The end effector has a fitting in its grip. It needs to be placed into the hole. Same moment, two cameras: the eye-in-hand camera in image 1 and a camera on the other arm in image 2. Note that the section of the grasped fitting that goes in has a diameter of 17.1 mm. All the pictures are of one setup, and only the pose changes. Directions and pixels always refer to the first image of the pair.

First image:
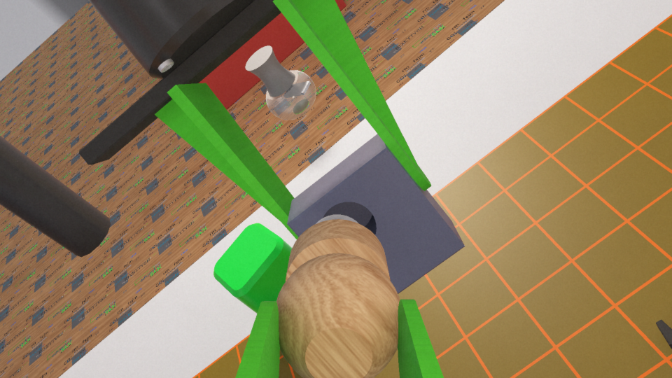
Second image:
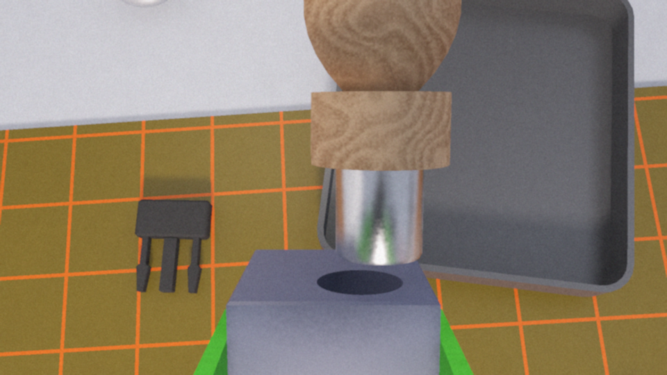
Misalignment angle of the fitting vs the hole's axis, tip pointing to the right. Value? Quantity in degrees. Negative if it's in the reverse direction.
0
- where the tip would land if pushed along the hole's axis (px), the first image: [337, 233]

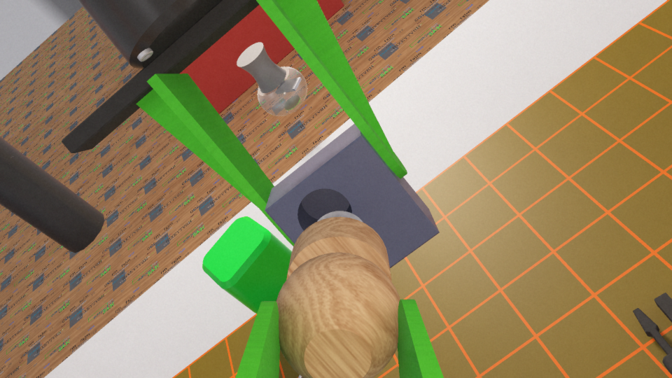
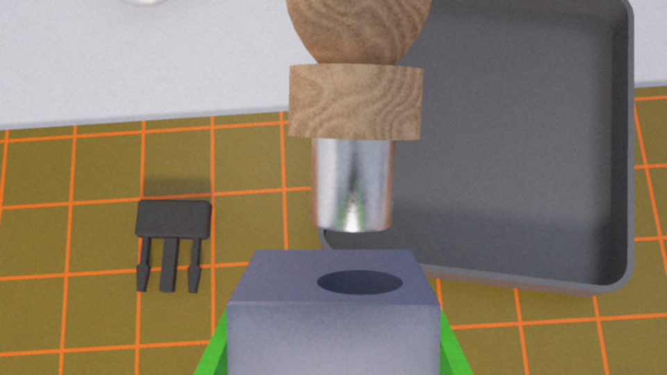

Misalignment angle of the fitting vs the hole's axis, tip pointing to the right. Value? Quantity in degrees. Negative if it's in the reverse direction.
1
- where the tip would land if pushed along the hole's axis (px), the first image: [339, 224]

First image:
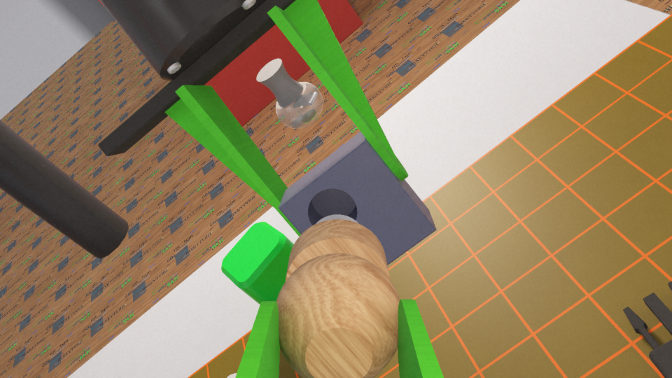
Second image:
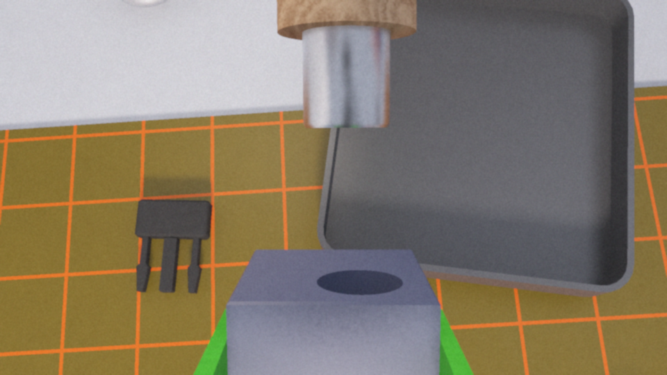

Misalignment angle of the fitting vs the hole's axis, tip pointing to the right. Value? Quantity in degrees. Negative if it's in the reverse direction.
-2
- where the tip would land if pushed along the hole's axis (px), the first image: [339, 209]

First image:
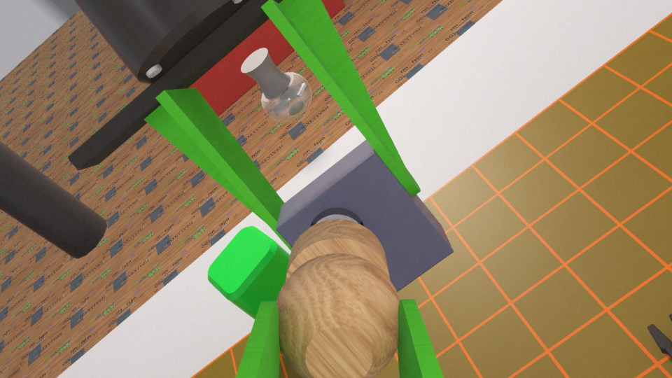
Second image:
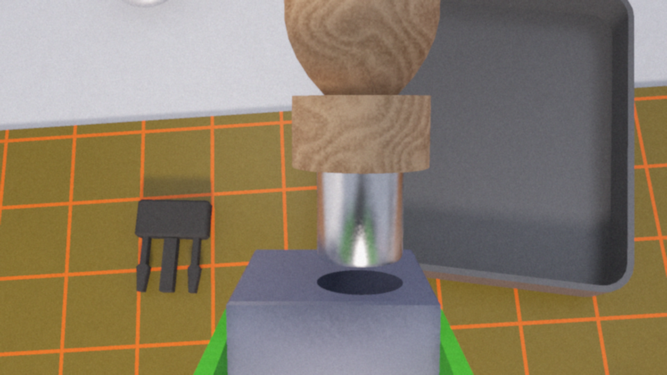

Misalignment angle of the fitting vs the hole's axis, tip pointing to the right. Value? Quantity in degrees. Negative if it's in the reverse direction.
0
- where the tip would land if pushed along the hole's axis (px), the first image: [337, 233]
